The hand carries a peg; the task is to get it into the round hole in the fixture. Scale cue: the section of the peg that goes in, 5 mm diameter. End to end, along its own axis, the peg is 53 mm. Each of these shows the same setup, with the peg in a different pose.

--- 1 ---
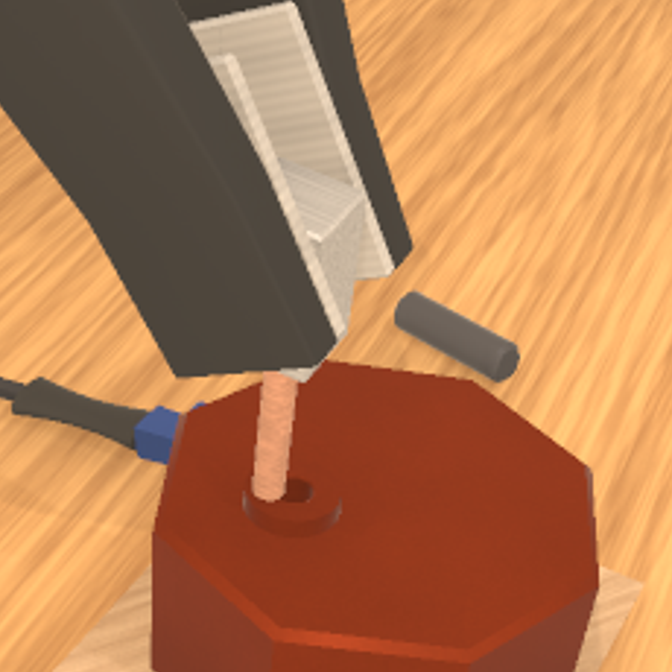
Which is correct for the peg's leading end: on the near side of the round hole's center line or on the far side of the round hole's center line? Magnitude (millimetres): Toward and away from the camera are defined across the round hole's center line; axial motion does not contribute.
Near side, 1.7 mm
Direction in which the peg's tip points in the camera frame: [-0.18, 0.63, 0.75]

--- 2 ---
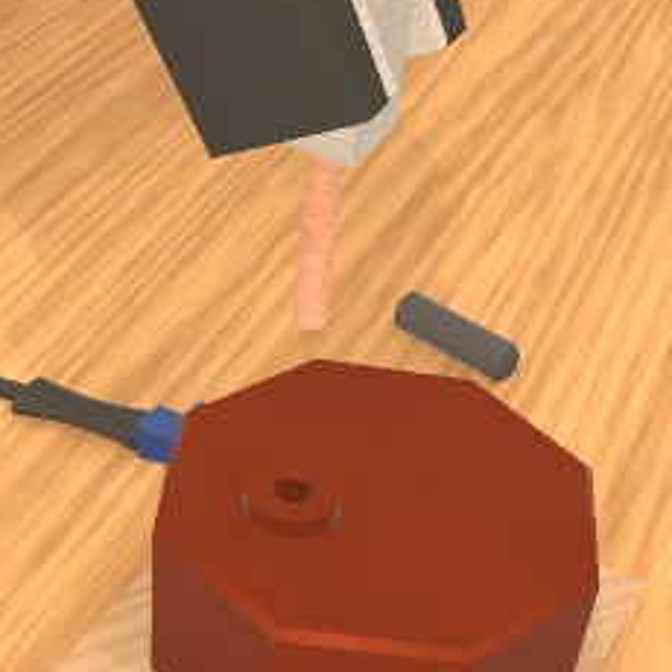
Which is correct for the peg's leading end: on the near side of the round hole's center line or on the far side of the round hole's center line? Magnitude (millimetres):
0.0 mm
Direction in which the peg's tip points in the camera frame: [-0.16, 0.68, 0.71]
